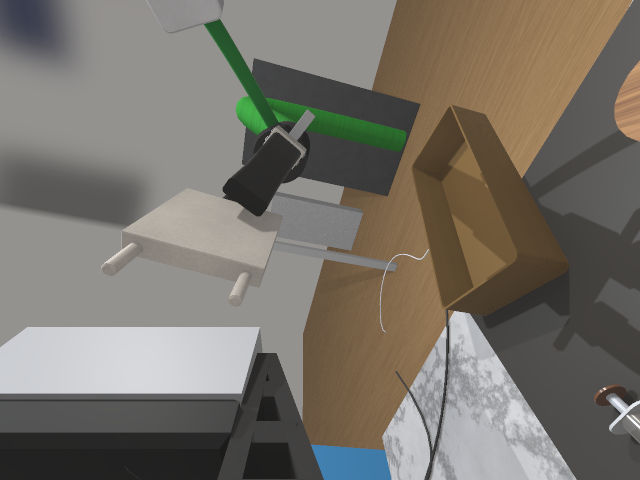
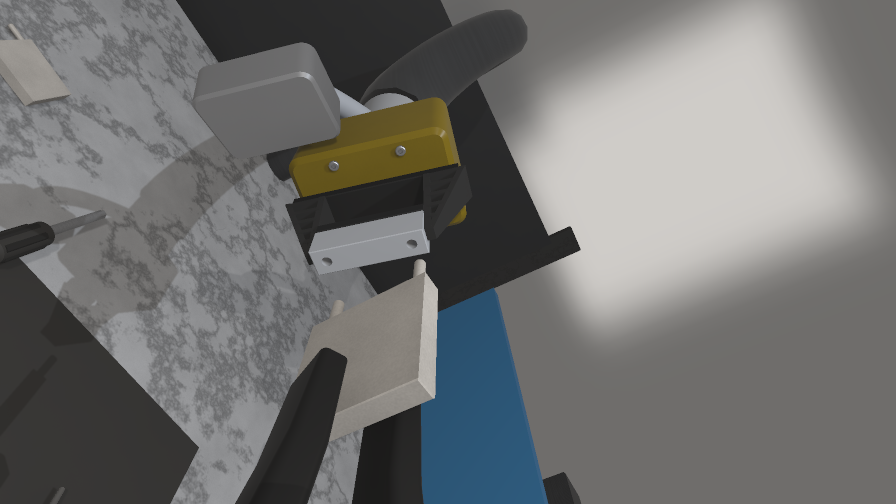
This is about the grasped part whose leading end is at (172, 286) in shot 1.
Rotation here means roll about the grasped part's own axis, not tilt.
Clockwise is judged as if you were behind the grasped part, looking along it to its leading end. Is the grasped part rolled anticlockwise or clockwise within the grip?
clockwise
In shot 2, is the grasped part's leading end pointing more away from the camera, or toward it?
away
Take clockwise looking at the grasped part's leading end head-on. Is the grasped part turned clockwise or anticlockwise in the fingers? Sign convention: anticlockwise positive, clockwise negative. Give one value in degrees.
23
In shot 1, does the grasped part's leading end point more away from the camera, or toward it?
toward
